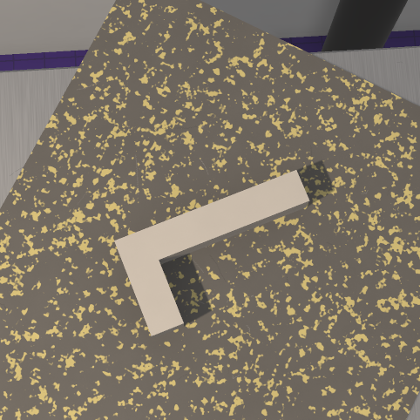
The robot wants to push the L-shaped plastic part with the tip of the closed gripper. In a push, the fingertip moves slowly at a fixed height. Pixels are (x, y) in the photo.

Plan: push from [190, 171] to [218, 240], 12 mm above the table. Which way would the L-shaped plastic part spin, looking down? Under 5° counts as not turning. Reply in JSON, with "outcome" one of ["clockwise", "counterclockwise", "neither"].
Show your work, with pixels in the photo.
In the photo, it goes mostly down.
The center of mass is at [197, 243].
The push's line passes right of the center of mass.
Pushing down, right of the center of mass, turns it clockwise.
Answer: {"outcome": "clockwise"}
